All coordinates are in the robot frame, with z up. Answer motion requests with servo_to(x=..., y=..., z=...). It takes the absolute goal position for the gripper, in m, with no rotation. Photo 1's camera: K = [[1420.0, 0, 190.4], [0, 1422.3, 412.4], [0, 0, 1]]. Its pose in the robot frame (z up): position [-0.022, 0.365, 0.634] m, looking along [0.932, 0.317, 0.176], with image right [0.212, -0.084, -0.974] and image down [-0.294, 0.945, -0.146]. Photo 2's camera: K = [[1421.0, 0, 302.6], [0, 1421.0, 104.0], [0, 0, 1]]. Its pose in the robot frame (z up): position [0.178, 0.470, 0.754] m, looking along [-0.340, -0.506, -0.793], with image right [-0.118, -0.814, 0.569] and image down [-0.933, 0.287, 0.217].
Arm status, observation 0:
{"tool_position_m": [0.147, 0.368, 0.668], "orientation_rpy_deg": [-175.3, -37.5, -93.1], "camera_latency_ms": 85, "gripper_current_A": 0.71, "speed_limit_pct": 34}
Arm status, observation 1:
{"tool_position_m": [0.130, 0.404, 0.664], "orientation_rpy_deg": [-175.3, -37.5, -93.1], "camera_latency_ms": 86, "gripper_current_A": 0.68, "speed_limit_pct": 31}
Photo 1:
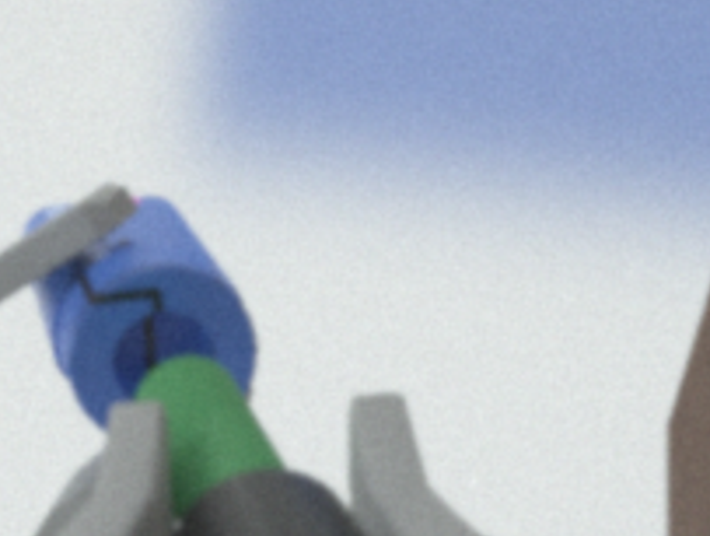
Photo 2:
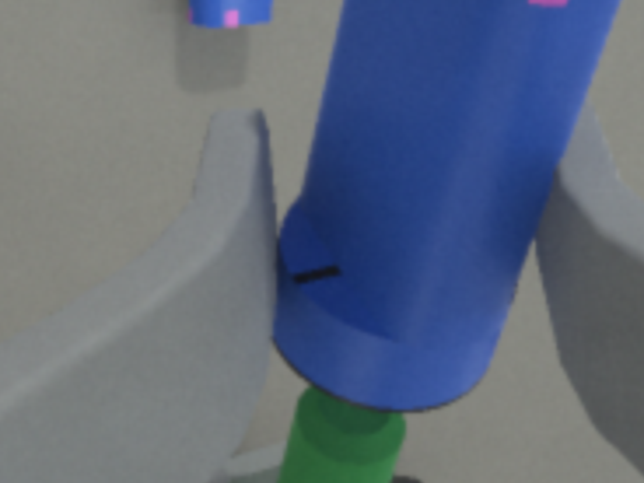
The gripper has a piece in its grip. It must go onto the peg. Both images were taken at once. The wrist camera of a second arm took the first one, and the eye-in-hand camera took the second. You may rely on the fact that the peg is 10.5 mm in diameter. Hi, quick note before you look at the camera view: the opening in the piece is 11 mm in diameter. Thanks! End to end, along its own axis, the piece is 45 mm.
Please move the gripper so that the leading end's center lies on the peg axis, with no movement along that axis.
servo_to(x=0.130, y=0.404, z=0.664)
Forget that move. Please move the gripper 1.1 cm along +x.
servo_to(x=0.141, y=0.404, z=0.664)
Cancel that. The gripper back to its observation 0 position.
servo_to(x=0.147, y=0.368, z=0.668)
